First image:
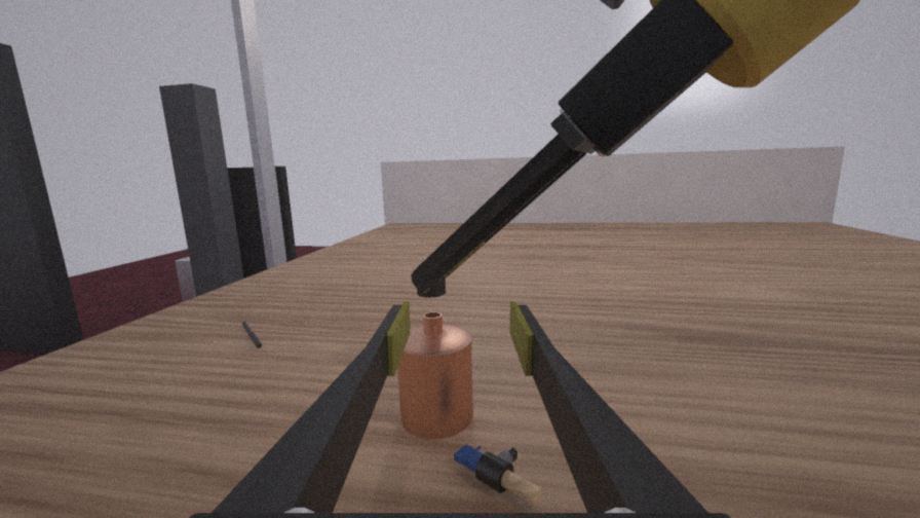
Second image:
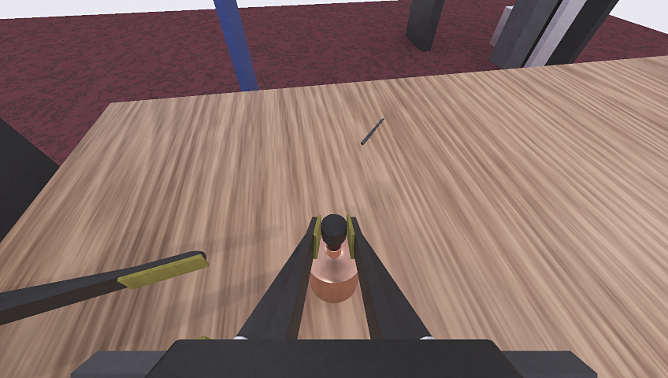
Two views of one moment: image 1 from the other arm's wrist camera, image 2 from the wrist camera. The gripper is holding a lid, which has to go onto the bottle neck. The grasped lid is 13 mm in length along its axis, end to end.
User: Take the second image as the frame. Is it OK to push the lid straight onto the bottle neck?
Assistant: Yes. It's lined up and straight, so push it straight on.
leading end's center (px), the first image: x=431, y=293
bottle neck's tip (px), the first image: x=432, y=315
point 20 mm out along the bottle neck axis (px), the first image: x=430, y=281
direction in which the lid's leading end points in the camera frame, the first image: [0.03, 0.98, 0.22]
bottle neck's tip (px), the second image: x=334, y=244
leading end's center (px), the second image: x=334, y=235
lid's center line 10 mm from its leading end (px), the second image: x=334, y=227
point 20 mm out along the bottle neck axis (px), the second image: x=334, y=229
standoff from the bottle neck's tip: 13 mm
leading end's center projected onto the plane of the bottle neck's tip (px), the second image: x=334, y=244
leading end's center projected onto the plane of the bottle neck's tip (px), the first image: x=432, y=315
